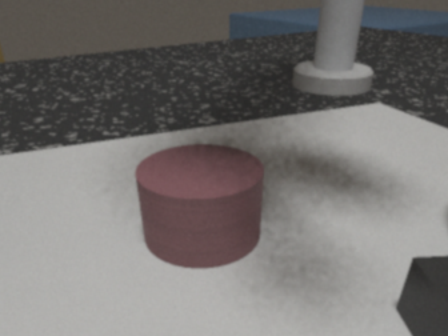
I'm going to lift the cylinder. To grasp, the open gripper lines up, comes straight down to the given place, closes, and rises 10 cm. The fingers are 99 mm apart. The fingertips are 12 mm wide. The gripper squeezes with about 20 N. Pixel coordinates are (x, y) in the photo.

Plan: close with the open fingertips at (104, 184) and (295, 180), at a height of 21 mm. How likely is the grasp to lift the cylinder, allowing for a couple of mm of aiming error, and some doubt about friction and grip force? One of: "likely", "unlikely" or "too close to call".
likely
